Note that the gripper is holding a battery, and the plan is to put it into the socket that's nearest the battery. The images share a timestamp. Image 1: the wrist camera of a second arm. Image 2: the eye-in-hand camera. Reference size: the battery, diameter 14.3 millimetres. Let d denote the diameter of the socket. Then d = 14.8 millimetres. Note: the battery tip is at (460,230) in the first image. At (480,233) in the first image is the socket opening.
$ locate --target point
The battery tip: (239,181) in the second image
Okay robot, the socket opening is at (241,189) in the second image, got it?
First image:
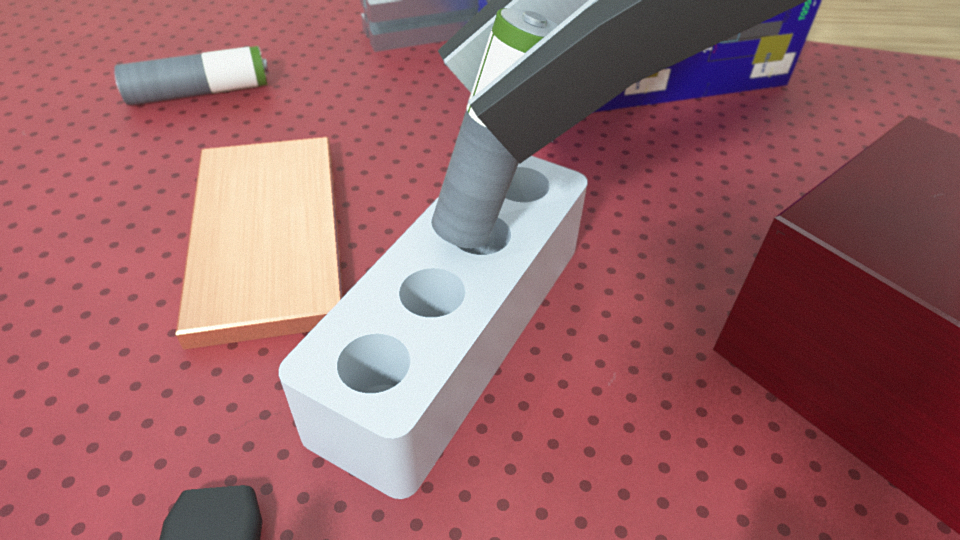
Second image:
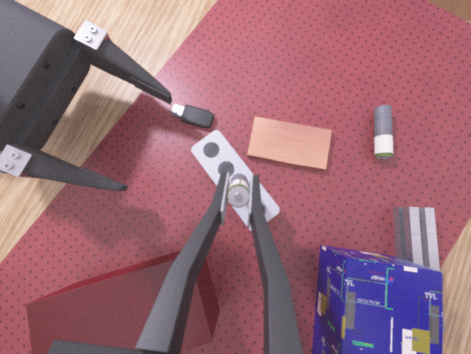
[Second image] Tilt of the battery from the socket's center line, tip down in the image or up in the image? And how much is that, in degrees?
18 deg up
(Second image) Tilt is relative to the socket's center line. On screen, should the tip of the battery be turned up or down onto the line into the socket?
down
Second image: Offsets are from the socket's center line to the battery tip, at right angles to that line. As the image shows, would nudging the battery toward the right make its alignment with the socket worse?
No
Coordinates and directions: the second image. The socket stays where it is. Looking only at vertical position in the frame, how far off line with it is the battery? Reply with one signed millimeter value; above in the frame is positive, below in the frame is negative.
+6 mm
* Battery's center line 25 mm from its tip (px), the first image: (493,137)
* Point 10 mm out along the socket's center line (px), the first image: (481,202)
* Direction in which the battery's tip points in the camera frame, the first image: [-0.30, 0.75, 0.59]
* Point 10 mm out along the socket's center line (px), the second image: (241,188)
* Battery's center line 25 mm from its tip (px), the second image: (238,187)
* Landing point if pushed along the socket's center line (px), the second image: (239,182)
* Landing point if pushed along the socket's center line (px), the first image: (460,244)
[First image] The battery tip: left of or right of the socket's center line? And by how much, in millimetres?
5 mm left
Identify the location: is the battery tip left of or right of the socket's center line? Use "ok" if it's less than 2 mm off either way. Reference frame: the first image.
Left
